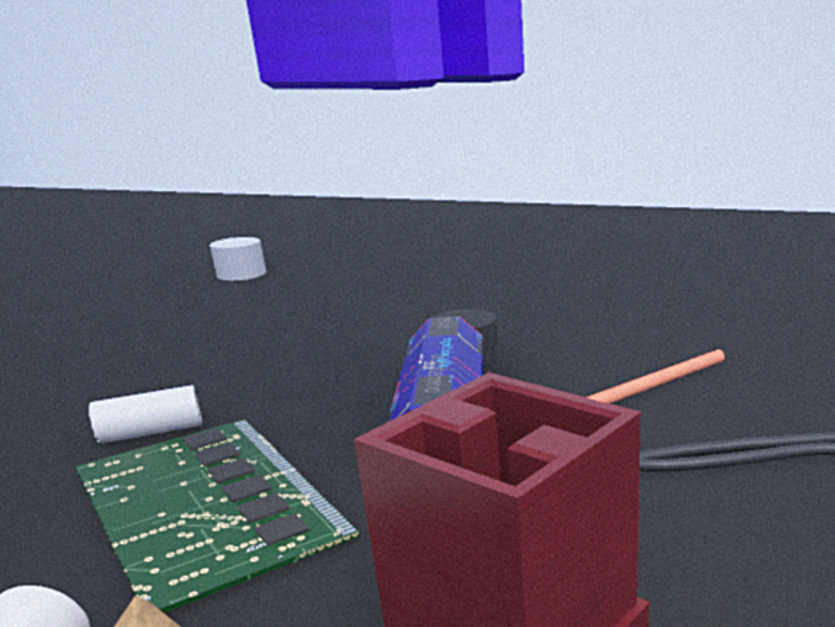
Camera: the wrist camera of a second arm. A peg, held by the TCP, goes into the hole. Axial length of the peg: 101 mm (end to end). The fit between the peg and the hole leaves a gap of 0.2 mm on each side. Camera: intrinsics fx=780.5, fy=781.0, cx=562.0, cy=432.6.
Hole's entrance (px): (501, 425)
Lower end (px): (397, 85)
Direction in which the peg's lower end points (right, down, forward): [0.03, 0.90, 0.44]
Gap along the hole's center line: 56.6 mm
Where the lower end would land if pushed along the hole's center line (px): (431, 404)
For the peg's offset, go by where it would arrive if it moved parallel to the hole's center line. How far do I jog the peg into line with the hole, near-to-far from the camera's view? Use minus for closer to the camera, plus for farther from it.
-11.9 mm
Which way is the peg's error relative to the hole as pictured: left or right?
Left
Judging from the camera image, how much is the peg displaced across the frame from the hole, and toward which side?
12.5 mm toward the left
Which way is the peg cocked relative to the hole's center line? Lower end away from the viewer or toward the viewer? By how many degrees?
0°
